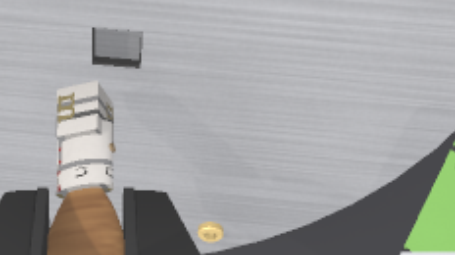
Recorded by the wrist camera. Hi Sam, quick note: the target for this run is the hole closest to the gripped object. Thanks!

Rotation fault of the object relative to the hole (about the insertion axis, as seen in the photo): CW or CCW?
CCW
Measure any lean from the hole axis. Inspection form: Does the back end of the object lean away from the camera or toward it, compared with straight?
The back end leans 10° away from the camera.
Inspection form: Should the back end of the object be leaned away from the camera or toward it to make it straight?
The back end should be leaned 10° toward the camera.
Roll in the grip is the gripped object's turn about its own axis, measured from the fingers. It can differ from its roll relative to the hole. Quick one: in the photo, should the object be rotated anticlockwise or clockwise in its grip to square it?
It should be rotated clockwise in its grip.
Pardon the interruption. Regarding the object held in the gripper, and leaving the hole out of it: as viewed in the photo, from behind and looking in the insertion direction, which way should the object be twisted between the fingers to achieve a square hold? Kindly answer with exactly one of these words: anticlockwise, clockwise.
clockwise
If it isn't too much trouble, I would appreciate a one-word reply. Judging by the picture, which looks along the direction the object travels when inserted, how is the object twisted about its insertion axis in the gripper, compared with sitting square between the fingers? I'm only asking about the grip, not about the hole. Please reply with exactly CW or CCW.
CCW
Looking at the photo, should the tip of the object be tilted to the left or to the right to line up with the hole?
To the right.
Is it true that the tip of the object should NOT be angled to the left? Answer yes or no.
yes
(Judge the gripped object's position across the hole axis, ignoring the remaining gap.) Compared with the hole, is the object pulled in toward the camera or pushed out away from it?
Pushed out
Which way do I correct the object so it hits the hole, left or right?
right
